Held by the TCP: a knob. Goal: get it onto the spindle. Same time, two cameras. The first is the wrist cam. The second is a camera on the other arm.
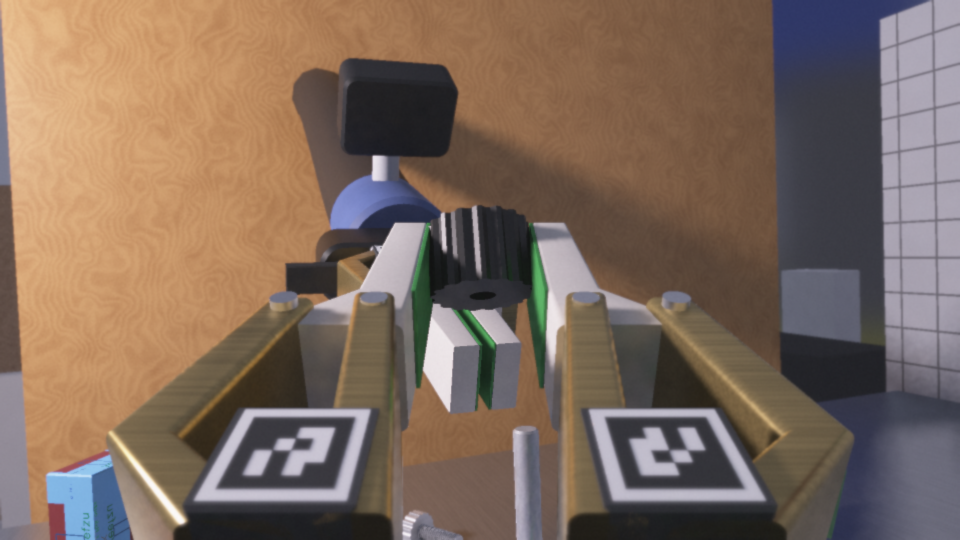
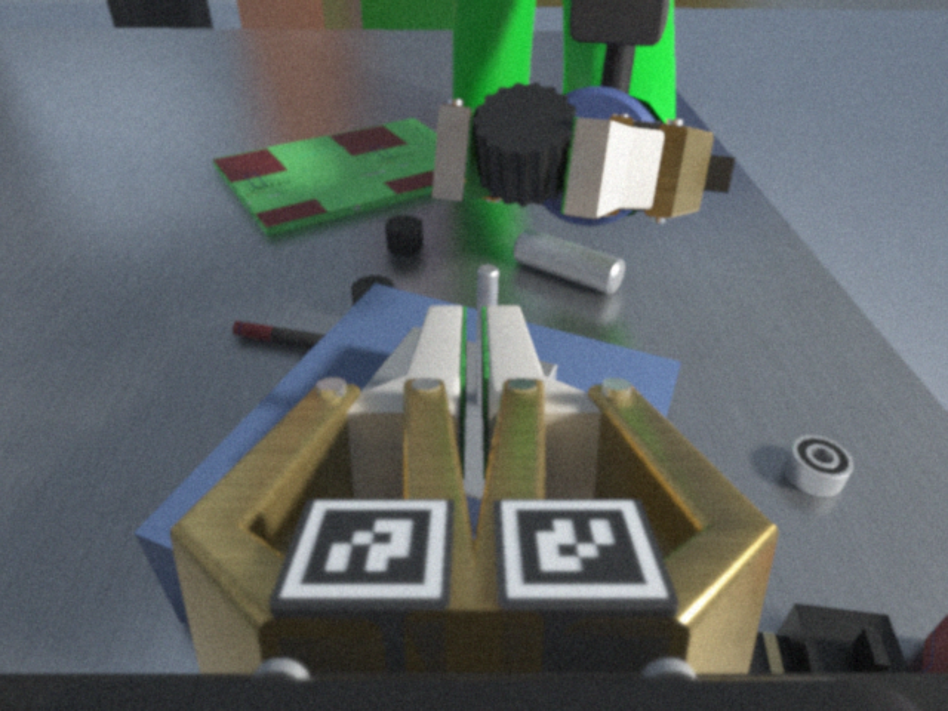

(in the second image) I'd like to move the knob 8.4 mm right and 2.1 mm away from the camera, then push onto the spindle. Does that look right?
No. That move goes the wrong way. Tilt the knob's upper end 3° right and 22° away from the camera, pivoting on its bottom. Move the knob 8.4 mm left and 2.1 mm away from the camera. Then slide it straight on.
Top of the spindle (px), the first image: (525, 428)
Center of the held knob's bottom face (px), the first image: (482, 295)
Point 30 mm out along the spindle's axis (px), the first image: (521, 297)
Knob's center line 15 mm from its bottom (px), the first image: (478, 235)
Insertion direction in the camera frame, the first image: [0.04, 1.00, 0.03]
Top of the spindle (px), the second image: (488, 269)
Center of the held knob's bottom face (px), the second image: (524, 170)
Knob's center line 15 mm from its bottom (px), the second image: (525, 123)
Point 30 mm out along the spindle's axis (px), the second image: (491, 168)
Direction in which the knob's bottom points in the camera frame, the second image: [0.06, 0.49, 0.87]
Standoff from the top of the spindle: 30.8 mm
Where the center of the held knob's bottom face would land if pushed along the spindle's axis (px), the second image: (517, 274)
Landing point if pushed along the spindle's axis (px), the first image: (487, 430)
